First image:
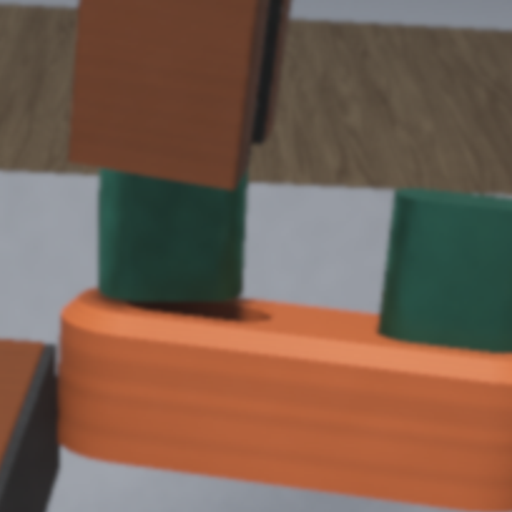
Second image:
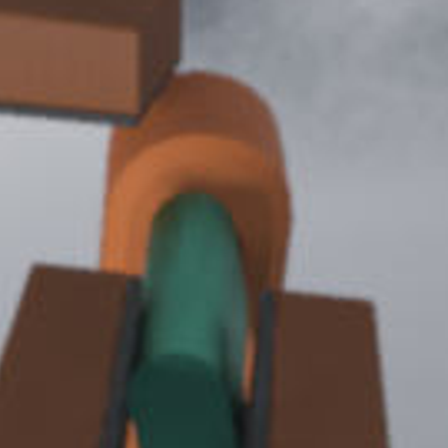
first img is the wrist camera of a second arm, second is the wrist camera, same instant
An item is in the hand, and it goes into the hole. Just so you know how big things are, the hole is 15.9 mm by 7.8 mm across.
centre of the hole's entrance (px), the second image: (194, 294)

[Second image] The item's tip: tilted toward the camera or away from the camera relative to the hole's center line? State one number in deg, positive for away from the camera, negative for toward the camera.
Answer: 2

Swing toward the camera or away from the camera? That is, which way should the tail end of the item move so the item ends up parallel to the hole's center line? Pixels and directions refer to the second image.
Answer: away
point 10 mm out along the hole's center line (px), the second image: (199, 352)

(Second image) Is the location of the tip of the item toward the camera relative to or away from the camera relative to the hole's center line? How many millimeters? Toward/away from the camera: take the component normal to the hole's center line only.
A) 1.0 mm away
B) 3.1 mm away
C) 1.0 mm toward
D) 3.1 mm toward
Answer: D

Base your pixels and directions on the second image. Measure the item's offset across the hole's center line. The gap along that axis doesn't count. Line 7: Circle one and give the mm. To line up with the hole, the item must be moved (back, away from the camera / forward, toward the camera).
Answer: Back, away from the camera, 3.1 mm
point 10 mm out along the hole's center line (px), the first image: (205, 215)

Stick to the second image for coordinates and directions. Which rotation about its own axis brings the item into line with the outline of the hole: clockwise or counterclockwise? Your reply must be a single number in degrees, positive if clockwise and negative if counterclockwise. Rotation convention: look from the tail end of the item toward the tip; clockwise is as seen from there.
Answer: 14

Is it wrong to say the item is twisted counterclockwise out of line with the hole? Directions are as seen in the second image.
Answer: No
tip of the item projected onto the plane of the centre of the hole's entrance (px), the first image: (169, 303)
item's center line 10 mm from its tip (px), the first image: (173, 199)
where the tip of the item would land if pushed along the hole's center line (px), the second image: (198, 263)

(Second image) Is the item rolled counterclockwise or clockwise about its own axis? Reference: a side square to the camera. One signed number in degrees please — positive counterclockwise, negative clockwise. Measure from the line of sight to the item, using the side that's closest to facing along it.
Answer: 13
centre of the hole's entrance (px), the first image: (198, 307)

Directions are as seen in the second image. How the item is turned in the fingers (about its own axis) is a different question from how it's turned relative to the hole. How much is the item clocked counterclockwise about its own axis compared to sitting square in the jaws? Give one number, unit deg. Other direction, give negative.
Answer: 15
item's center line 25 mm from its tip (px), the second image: (187, 418)

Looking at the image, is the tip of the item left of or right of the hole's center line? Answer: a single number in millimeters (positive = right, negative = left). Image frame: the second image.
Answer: 0.6
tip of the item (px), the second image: (199, 271)
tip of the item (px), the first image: (170, 289)
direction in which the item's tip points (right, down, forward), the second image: [0.08, -0.50, 0.86]
